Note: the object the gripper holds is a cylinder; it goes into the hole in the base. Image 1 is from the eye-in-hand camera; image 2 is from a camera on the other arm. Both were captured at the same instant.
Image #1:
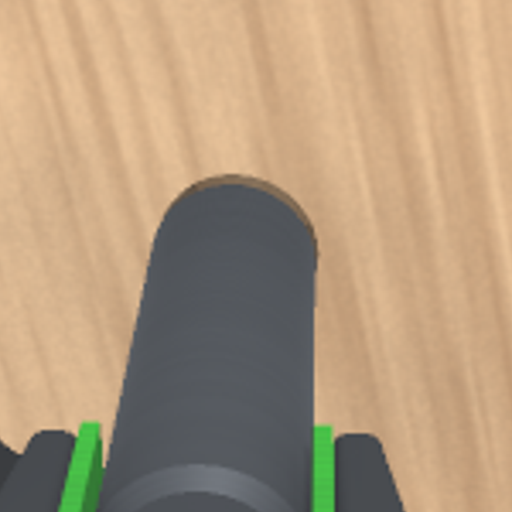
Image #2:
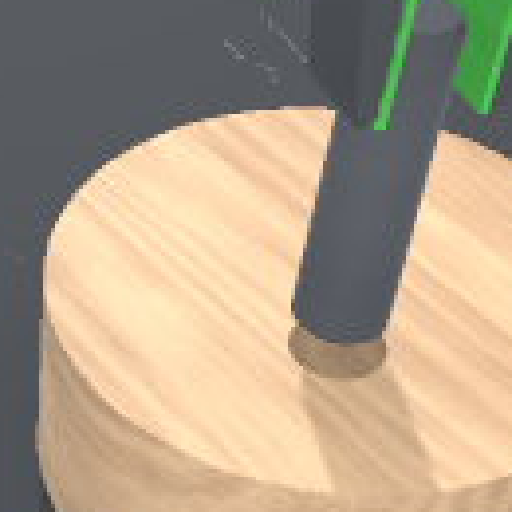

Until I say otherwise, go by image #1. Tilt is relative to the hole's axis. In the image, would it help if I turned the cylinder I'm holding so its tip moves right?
Yes

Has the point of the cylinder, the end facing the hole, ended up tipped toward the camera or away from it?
Away from it

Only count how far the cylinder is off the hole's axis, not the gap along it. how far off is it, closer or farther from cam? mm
closer, 1.3 mm
